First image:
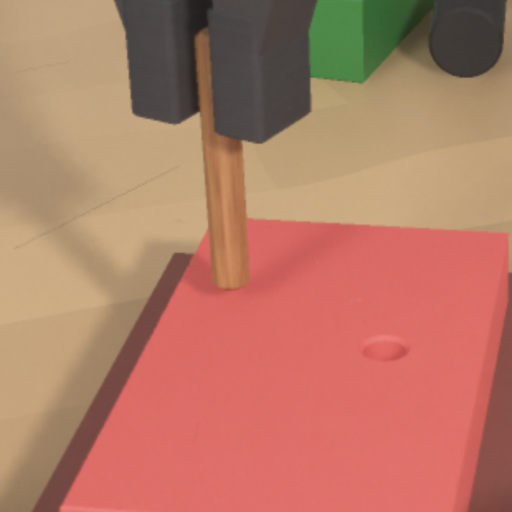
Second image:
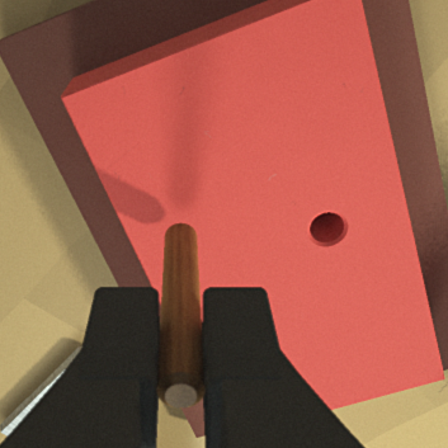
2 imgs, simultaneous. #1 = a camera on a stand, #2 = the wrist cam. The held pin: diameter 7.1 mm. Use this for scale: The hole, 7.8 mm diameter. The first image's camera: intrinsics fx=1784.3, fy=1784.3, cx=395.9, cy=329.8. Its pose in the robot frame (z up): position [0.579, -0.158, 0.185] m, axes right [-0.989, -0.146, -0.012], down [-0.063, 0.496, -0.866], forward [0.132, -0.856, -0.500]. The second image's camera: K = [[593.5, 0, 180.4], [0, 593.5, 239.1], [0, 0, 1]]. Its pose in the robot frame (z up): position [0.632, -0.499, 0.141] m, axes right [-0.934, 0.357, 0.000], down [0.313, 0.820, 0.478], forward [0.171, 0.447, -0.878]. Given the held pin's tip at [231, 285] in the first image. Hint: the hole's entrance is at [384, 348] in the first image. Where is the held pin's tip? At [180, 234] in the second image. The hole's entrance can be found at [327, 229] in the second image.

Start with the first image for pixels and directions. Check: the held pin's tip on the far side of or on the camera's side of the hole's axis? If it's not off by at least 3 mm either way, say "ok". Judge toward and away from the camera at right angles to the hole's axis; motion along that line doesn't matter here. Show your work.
The first image: leading end at [231, 285], hole at [384, 348]
The second image: leading end at [180, 234], hole at [327, 229]
Let g be the gap along the axis, d the offset away from the first image's camera, and s the offset to the right in the first image
s ≈ -27.4 mm
In the first image it looks 12.2 mm out along the axis: 0.86 g + 0.51 d + 0.03 s = 12.2
In the second image it looks -11.9 mm out along the axis: 0.51 g - 0.86 d - 0.07 s = -11.9
Solving: g = 4.2 mm, d = 18.5 mm
So: far side

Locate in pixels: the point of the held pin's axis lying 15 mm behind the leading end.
[226, 212]

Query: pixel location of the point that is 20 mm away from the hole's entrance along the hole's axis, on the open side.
[383, 248]

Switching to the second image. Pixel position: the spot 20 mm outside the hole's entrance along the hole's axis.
[349, 276]

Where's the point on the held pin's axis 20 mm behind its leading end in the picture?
[180, 284]

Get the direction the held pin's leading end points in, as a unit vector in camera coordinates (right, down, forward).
[0.00, -0.48, 0.88]

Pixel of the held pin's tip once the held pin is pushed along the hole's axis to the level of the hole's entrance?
[180, 226]

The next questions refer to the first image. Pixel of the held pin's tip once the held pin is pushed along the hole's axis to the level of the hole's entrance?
[232, 304]

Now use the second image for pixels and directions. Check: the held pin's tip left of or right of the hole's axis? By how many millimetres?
31.8 mm left

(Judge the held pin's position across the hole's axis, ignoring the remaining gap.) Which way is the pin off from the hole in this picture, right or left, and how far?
Left, 31.8 mm
